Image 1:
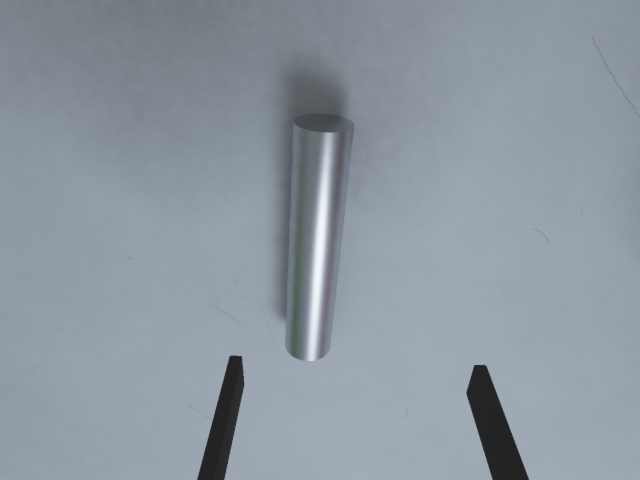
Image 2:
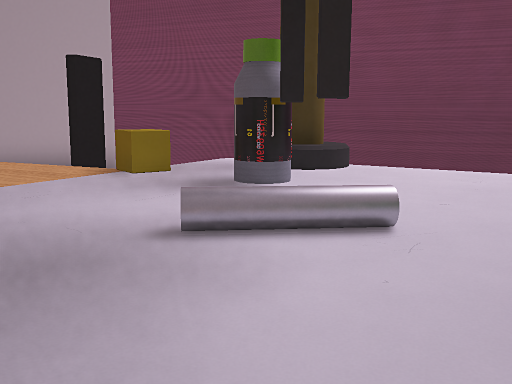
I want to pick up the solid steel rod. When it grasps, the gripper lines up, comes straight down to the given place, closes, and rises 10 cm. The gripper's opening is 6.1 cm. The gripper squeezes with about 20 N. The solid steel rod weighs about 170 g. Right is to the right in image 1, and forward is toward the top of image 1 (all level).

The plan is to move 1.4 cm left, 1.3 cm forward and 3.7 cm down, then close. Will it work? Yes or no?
No
